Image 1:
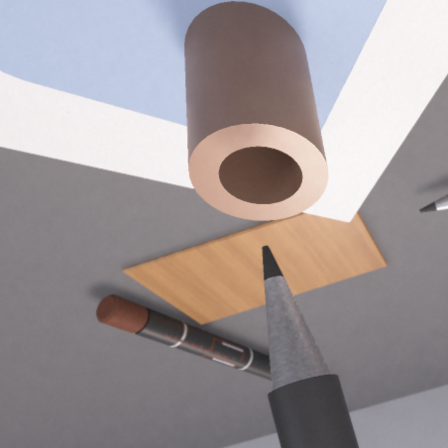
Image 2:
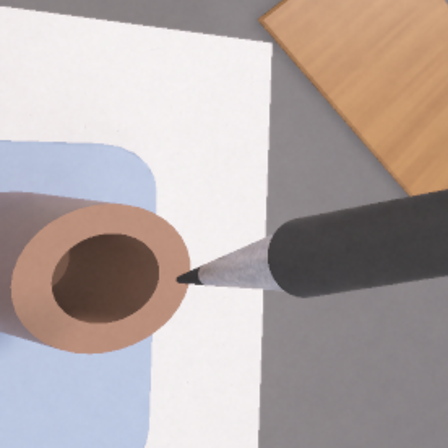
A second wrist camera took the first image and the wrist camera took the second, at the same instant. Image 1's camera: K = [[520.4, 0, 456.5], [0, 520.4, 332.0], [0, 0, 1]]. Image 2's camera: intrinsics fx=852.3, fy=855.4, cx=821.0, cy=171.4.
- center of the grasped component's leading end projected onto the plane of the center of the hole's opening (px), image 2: (137, 271)
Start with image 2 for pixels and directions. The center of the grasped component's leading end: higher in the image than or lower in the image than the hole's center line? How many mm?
2 mm higher
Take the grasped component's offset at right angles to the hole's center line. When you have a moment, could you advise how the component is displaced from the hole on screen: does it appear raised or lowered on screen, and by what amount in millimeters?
Raised, 2 mm
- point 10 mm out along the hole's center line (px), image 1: (267, 223)
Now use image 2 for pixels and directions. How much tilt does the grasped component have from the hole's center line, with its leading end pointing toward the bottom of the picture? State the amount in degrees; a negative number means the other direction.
14
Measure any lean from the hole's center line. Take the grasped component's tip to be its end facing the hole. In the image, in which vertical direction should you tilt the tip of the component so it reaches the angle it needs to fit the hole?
Up
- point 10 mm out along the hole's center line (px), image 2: (143, 285)
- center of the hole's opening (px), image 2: (107, 278)
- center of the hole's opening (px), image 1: (261, 177)
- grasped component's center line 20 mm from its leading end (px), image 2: (282, 261)
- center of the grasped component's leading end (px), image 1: (265, 247)
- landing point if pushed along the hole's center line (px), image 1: (259, 192)
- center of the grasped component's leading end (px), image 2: (179, 279)
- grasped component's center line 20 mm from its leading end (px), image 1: (296, 361)
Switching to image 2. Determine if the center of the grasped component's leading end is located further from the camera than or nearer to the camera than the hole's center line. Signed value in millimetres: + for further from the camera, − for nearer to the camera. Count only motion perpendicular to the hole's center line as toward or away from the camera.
3
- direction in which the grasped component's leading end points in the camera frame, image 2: [-0.94, 0.16, 0.30]
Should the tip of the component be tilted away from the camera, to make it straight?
Yes
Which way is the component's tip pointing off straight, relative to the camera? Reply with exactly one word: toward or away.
toward
